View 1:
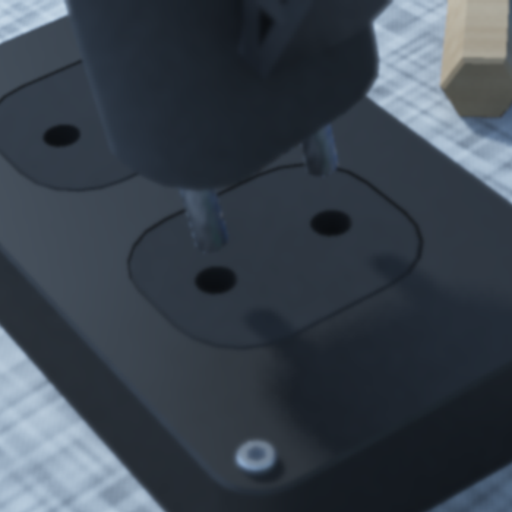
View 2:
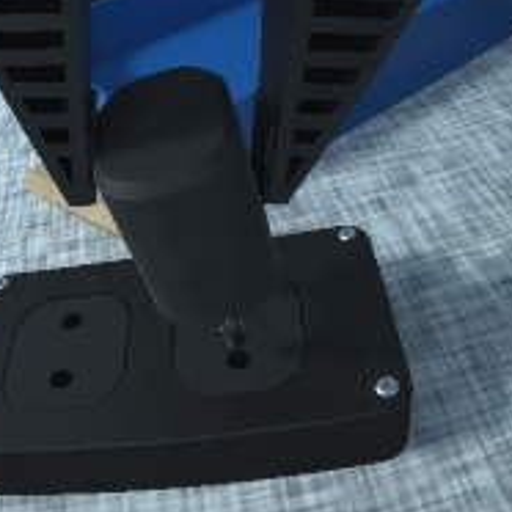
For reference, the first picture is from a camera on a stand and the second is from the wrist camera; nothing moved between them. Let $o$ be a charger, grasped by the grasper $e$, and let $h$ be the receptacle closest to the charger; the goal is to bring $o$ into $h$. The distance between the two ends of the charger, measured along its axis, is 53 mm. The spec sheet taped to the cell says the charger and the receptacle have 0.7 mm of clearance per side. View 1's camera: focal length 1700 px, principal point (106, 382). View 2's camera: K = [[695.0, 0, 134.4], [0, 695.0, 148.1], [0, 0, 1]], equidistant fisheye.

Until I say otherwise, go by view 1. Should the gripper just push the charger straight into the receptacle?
No. Swing the charger's back end 8° right, pivoting on its bottom. Roll it 4° clockwise, as seen from its back end. Shift the charger 0.5 mm right. Then guide it straight in.
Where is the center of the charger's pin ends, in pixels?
(268, 205)
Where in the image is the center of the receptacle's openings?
(274, 251)
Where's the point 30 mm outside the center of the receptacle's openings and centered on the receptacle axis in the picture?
(266, 65)
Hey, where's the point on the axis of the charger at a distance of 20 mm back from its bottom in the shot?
(238, 82)
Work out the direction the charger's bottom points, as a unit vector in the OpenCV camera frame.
[0.25, 0.69, 0.68]
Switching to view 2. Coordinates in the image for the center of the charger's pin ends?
(231, 306)
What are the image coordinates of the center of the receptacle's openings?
(237, 328)
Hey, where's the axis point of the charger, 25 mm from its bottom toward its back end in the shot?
(202, 230)
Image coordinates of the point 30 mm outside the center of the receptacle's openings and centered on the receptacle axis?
(215, 227)
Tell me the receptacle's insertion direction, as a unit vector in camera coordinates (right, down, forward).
[0.24, 0.84, 0.50]
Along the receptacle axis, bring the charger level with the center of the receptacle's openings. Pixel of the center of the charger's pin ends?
(236, 330)
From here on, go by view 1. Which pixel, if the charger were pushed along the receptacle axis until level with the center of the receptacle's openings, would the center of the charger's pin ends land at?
(270, 252)
